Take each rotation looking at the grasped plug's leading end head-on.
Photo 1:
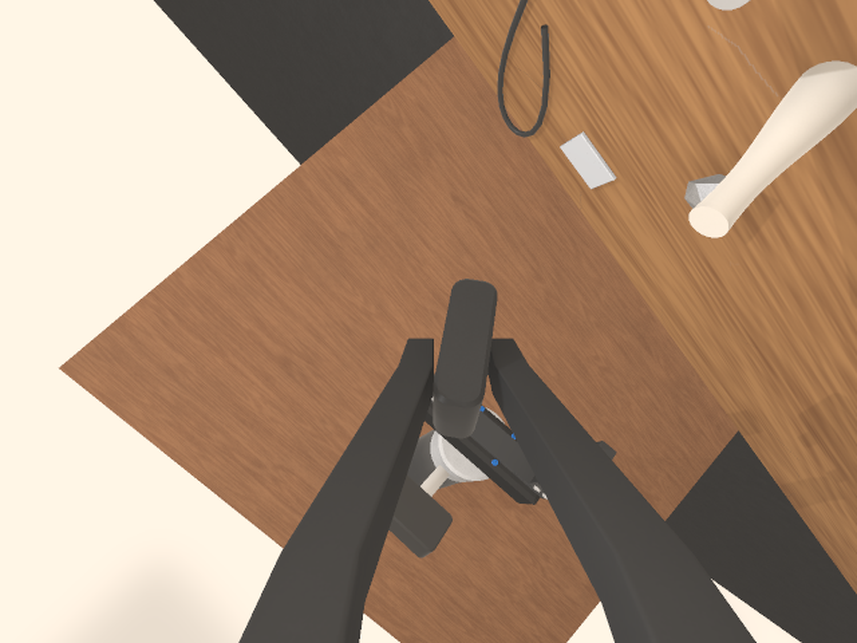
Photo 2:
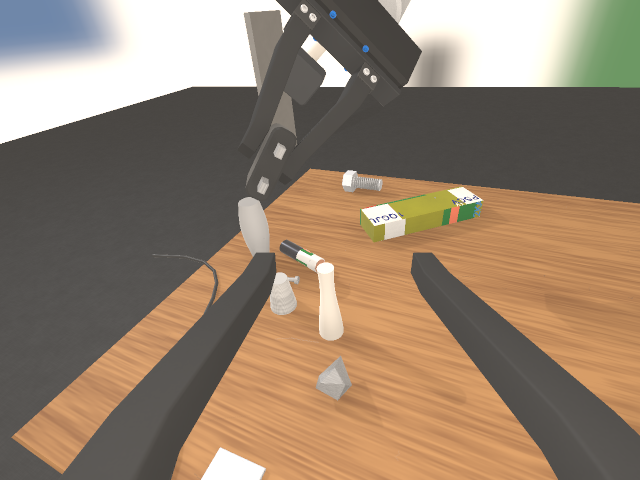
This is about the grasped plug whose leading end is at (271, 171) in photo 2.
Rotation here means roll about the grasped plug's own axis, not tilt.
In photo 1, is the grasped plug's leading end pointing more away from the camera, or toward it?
away
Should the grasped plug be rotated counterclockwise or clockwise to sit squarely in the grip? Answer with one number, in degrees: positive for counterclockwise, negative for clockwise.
-10.2
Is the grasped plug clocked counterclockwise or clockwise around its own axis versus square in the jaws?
counterclockwise
